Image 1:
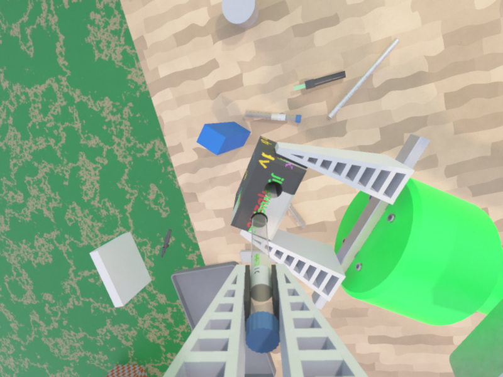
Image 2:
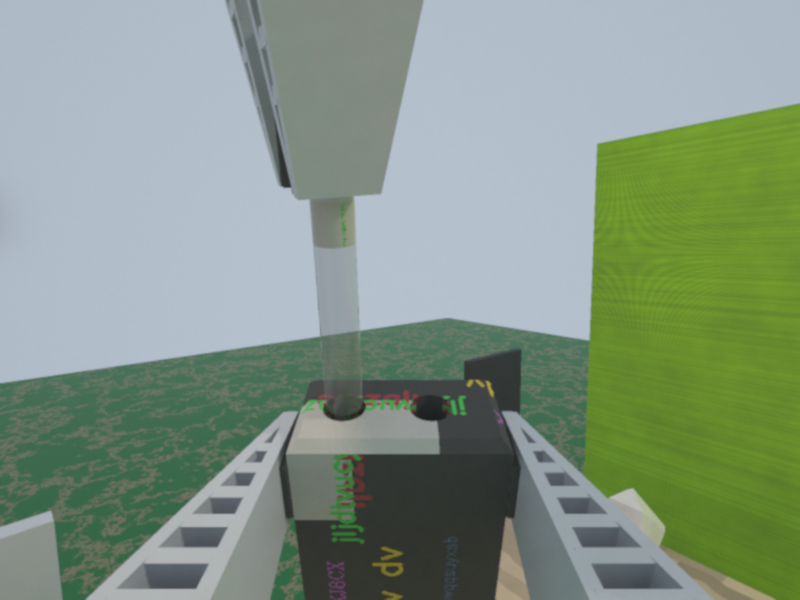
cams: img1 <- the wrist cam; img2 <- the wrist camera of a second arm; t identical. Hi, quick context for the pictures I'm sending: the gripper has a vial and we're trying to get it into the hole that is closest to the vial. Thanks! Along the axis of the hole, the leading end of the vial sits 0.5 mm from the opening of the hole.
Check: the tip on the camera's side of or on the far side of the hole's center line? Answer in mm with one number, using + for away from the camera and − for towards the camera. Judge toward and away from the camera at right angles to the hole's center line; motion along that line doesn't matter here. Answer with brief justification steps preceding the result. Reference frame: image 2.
Image 2: tip at (344, 405), hole at (344, 407)
Image 1: tip at (259, 220), hole at (259, 219)
Let g be the gap along the axis, d the offset away from image 2's camera, and s the offset to the right in image 2
s ≈ 0.0 mm
In image 2 it looks 0.4 mm out along the axis: 0.81 g + 0.59 d = 0.4
In image 1 it looks 0.0 mm across the axis (right is positive): -0.96 d + 0.27 s = 0.0
Solving: g = 0.5 mm, d = 0.0 mm
Answer: 0.0
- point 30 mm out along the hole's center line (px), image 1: (260, 250)
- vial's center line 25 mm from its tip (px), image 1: (259, 245)
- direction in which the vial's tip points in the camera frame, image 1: [0.01, -0.36, 0.93]
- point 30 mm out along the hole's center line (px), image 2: (337, 281)
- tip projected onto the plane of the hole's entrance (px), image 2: (344, 407)
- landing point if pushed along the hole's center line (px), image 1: (259, 219)
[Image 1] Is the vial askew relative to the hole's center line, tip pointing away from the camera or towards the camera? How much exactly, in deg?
0 deg
